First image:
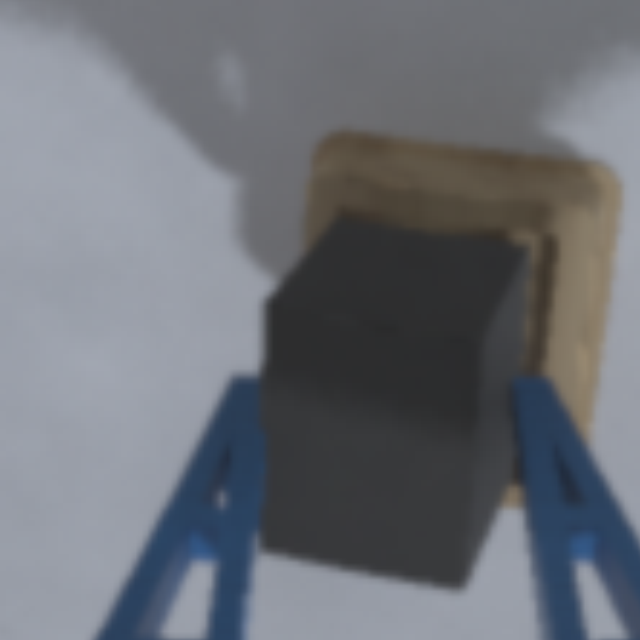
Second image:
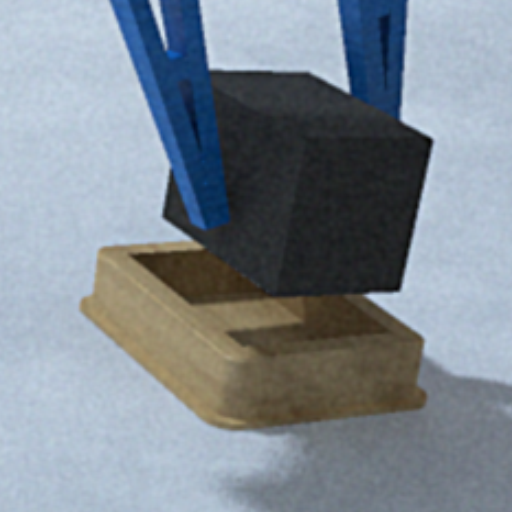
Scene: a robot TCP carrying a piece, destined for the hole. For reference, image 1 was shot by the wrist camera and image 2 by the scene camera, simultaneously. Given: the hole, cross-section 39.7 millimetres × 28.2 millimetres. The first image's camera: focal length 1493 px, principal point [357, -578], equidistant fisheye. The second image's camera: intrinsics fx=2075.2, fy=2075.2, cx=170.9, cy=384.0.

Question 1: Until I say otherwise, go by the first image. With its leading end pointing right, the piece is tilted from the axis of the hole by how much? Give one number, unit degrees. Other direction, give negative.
+3
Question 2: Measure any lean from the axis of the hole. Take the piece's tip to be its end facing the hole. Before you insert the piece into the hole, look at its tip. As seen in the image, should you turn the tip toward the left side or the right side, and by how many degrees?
The left side, 3 degrees
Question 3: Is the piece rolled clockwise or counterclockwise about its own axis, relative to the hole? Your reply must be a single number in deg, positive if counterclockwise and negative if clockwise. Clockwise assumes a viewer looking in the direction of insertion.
+2
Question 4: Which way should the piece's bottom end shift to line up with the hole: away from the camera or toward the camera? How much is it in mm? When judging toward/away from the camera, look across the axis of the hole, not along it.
4.8 mm away
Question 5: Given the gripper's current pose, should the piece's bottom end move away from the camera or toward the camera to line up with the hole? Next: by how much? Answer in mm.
4.8 mm away
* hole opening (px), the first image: [436, 353]
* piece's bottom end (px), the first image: [426, 352]
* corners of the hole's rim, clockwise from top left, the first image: [338, 205], [560, 236], [529, 487], [321, 453]
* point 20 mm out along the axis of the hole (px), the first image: [399, 430]
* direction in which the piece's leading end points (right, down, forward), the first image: [0.30, 0.11, 0.95]
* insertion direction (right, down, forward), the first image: [0.25, 0.11, 0.96]
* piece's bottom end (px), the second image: [278, 255]
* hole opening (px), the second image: [257, 292]
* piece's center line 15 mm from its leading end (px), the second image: [295, 166]
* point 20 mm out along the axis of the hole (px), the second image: [274, 177]
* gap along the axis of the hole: 8.5 mm
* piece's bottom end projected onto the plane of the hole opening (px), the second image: [270, 303]
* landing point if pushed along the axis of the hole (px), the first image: [440, 322]
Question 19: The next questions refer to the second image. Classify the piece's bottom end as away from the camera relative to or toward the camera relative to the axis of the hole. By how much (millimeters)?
4.2 mm toward
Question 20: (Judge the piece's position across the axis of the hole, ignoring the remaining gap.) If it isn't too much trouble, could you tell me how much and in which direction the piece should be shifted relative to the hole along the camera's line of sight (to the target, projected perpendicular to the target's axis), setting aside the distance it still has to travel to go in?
4.2 mm away from the camera
